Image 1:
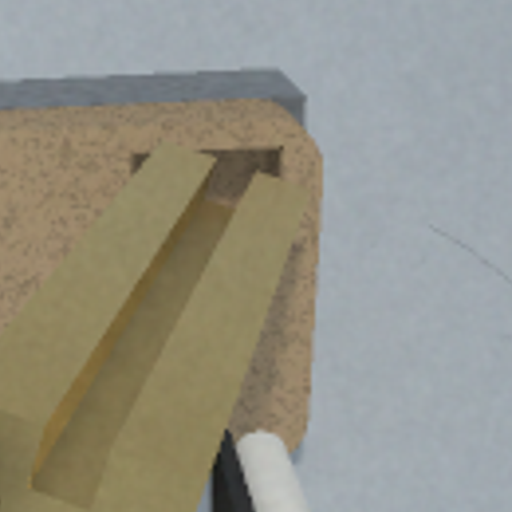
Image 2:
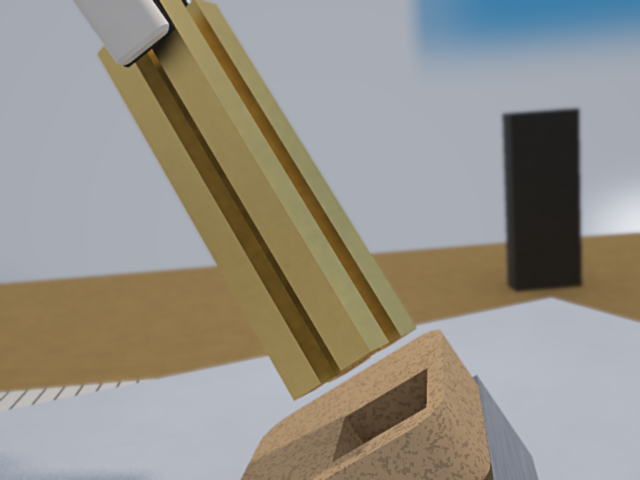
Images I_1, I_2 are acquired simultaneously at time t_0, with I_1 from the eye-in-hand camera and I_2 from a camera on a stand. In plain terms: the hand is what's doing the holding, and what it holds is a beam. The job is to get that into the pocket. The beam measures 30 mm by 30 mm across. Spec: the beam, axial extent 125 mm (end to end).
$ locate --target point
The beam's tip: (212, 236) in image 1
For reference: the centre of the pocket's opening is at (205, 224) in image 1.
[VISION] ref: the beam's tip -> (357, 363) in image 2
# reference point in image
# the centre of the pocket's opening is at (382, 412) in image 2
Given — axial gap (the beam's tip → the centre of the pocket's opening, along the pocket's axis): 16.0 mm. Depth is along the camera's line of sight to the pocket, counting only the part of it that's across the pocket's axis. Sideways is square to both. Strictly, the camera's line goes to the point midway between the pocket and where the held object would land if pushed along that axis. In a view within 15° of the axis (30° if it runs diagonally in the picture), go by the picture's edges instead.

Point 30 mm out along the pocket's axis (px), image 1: (224, 267)
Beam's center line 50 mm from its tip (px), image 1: (165, 324)
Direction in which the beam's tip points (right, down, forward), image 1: [0.27, -0.47, 0.84]
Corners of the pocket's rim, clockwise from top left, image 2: (344, 416), (427, 367), (426, 407), (331, 462)
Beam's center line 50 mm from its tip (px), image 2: (271, 220)
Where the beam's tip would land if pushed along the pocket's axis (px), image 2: (388, 408)
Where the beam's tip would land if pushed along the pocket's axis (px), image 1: (203, 215)

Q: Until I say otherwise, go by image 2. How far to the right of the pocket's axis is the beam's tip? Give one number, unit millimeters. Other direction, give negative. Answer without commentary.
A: 2

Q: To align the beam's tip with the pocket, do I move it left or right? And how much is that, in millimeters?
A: Left, 2 mm

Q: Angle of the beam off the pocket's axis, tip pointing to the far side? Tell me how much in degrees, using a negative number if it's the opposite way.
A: -15

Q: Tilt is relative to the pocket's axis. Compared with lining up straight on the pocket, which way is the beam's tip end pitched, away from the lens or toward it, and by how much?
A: Toward the lens, 15°

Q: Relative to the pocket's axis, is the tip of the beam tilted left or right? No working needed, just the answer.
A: Left

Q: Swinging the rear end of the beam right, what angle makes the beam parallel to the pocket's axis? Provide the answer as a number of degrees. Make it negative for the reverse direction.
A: -4

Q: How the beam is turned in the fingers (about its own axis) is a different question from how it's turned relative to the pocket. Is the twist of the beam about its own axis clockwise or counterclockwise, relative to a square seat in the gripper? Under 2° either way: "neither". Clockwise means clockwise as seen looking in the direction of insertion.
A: Clockwise

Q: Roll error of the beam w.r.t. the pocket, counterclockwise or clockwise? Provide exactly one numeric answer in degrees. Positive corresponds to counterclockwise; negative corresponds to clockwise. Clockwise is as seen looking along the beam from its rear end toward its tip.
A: -17

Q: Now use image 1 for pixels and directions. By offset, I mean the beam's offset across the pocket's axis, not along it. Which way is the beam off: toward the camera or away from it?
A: Toward the camera, 2 mm.
